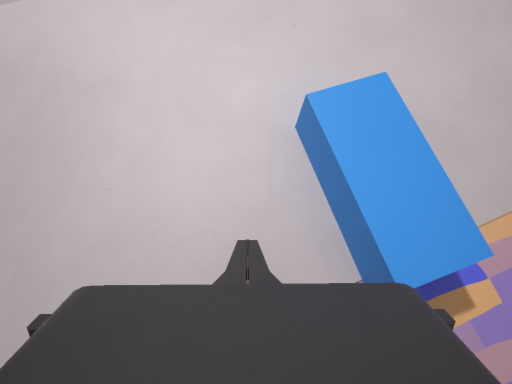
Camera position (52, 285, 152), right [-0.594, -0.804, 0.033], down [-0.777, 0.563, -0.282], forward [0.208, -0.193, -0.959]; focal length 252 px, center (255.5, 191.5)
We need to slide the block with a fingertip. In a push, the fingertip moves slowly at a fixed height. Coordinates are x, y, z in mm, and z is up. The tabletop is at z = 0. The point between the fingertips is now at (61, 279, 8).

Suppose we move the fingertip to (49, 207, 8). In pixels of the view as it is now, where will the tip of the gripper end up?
(355, 189)

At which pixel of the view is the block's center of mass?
(375, 179)

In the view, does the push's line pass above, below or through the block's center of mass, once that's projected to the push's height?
Through it

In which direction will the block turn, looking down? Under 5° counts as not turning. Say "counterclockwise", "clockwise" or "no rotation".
no rotation

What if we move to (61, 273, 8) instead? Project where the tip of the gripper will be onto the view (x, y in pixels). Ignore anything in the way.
(255, 237)

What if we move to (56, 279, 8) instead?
(253, 252)

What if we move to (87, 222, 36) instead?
(306, 133)

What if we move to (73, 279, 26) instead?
(233, 221)

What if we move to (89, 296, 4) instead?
(195, 224)
